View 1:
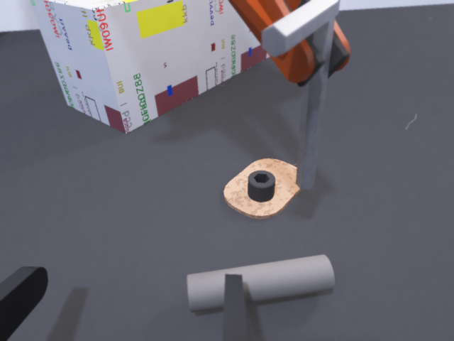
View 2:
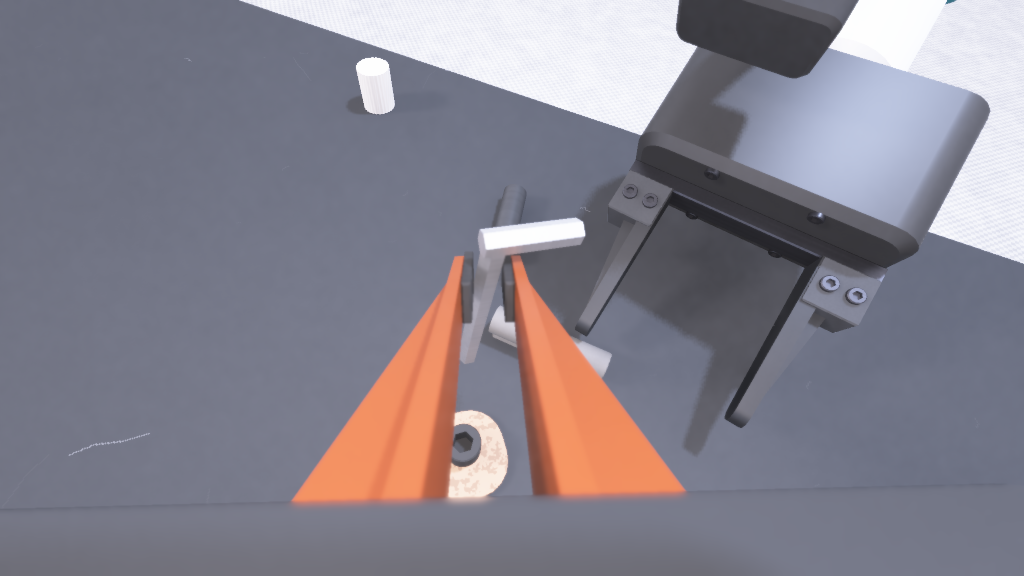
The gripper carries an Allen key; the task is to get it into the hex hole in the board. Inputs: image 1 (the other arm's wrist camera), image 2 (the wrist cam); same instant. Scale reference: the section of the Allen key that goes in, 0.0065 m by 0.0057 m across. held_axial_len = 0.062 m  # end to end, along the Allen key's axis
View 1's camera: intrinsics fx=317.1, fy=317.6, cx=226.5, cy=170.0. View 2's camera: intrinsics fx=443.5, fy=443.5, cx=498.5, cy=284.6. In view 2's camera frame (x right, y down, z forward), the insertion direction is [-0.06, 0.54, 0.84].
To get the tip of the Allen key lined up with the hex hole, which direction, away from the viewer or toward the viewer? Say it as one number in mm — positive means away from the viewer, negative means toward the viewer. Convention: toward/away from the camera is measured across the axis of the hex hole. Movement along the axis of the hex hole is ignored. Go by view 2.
-24

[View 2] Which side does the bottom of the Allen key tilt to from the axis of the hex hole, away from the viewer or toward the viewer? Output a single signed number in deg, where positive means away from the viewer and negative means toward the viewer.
-1

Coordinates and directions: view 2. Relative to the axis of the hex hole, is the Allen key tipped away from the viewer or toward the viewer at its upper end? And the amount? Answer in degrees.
away, 1 degree

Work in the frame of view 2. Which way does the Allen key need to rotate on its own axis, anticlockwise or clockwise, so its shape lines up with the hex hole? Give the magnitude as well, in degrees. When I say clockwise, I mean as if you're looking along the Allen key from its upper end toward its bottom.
0 degrees

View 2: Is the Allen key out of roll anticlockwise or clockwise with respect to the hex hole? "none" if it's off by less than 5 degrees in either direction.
none
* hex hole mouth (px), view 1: [261, 178]
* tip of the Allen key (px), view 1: [304, 184]
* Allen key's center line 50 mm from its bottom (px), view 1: [318, 48]
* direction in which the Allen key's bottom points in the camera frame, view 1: [0.10, 0.72, 0.68]
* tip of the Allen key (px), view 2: [466, 356]
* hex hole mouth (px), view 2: [462, 442]
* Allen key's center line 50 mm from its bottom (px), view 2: [489, 266]
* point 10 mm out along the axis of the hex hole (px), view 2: [462, 434]
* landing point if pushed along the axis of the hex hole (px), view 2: [466, 371]
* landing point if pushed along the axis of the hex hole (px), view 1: [300, 211]
